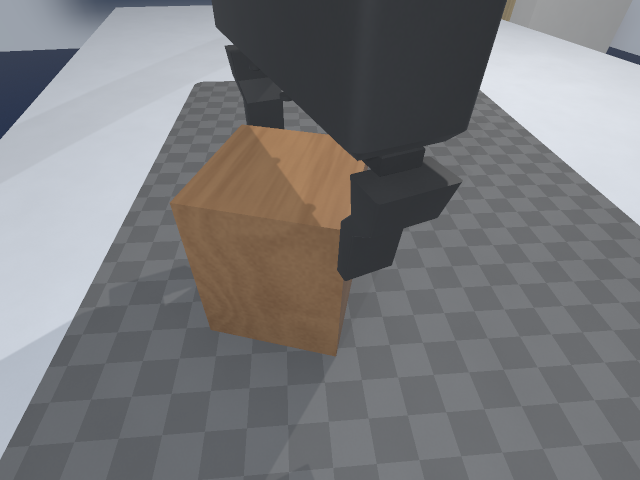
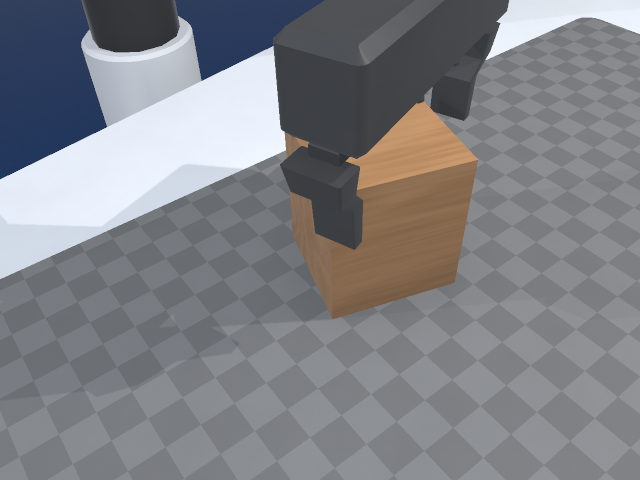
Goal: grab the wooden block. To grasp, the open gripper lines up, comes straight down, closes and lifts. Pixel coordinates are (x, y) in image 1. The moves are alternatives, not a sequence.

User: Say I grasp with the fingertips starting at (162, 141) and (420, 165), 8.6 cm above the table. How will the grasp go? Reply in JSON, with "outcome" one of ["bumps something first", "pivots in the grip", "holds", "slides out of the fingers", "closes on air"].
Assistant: {"outcome": "closes on air"}

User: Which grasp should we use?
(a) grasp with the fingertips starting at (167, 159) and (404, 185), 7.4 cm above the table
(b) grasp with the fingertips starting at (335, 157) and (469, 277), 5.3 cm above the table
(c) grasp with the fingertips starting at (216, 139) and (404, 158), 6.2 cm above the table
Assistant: (a)

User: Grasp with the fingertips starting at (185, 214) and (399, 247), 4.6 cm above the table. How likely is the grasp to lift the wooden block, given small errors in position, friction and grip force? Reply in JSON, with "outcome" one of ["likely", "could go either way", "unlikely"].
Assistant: {"outcome": "likely"}

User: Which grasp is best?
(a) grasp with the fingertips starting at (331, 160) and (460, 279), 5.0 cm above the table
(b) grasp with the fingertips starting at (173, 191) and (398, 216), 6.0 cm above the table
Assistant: (b)

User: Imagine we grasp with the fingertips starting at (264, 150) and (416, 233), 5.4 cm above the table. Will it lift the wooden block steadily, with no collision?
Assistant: No.

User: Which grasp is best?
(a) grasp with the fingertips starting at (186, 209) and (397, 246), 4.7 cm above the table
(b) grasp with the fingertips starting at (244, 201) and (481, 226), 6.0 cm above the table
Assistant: (a)

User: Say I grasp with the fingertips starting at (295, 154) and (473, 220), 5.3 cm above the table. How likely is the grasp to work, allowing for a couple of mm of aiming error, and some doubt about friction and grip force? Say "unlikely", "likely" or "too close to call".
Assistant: unlikely

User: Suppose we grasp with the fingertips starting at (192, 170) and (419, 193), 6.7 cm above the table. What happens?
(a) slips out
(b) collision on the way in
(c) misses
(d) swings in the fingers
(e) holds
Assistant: e

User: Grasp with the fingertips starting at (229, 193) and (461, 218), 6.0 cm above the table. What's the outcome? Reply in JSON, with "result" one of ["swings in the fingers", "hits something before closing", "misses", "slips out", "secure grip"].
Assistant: {"result": "hits something before closing"}

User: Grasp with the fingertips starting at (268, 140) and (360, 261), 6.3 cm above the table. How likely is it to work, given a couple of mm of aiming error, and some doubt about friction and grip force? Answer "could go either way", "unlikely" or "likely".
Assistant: could go either way
